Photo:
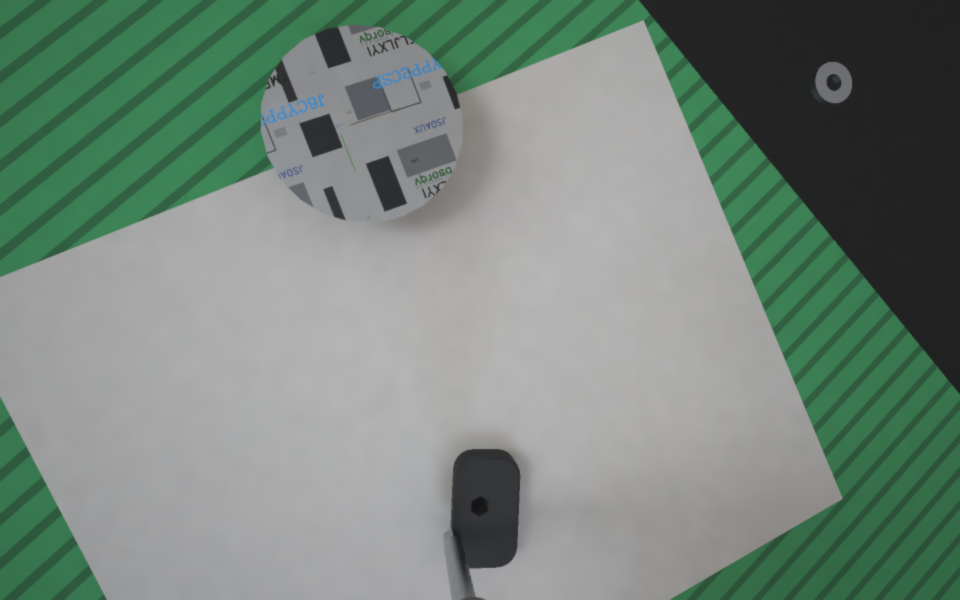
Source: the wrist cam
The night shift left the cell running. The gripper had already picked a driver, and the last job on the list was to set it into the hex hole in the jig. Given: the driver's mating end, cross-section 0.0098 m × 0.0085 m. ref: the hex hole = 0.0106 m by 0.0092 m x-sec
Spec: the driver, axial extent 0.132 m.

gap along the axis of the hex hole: 2.8 mm
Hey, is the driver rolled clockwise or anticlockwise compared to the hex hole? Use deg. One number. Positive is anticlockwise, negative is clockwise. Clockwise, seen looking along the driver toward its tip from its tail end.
3
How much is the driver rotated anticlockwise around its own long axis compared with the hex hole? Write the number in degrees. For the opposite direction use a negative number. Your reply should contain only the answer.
3
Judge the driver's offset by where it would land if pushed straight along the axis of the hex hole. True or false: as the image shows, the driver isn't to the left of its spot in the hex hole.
False
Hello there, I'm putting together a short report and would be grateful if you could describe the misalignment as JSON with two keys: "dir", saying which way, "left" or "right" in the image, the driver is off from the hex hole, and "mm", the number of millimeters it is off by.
{"dir": "left", "mm": 18.2}
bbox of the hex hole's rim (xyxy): [471, 497, 488, 515]
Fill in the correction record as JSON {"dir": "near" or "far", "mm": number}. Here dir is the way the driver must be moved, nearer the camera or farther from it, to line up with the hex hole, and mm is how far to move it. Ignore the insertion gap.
{"dir": "near", "mm": 10.4}
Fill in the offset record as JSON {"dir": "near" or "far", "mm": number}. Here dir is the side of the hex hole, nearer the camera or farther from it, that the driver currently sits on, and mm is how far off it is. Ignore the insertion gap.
{"dir": "far", "mm": 10.4}
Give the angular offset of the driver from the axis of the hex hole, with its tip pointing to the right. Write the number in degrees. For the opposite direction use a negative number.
-2
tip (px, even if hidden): [451, 537]
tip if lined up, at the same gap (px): [480, 508]
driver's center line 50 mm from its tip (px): [461, 588]
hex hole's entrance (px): [480, 506]
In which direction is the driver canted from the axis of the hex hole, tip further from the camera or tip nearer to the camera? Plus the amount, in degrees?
further, 4°
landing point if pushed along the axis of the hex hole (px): [451, 534]
